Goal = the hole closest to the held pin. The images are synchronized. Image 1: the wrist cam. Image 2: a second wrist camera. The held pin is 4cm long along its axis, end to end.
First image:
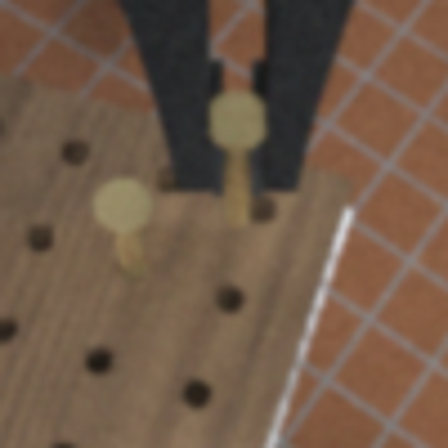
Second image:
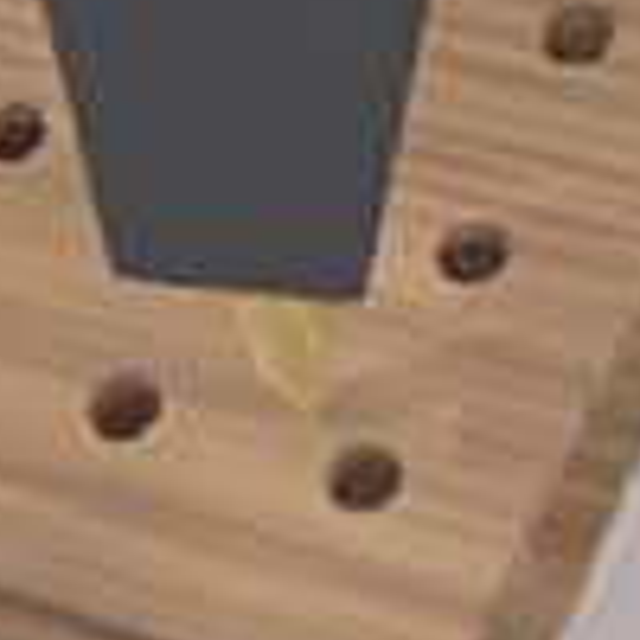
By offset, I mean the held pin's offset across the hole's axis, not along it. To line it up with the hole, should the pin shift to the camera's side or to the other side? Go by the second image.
the camera's side
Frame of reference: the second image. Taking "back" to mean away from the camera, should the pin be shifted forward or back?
forward
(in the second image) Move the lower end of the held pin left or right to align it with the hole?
right
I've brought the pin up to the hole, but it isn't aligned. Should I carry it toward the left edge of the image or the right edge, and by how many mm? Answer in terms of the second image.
The right edge, 2 mm
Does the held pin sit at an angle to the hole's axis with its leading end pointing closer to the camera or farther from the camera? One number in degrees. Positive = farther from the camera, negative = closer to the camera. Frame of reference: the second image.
-2
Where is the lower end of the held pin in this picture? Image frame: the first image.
(237, 228)
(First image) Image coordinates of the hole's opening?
(262, 209)
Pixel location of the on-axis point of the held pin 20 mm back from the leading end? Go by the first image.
(237, 180)
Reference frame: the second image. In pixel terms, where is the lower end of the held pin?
(311, 416)
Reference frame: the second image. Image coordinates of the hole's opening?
(362, 476)
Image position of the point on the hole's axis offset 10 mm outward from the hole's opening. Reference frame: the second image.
(329, 385)
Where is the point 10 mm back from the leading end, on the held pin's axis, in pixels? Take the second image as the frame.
(276, 318)
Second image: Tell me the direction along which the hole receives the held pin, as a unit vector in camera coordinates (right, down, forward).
[0.22, 0.33, 0.92]
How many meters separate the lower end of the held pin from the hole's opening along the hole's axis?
0.000 m
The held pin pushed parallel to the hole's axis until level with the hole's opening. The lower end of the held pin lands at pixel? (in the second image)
(312, 417)
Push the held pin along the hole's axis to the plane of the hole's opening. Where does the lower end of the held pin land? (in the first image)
(237, 228)
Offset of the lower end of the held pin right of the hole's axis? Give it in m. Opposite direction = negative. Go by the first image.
-0.004
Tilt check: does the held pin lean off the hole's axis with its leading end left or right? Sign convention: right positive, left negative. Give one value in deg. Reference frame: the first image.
2
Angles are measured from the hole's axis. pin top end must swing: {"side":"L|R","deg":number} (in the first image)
{"side":"R","deg":2}
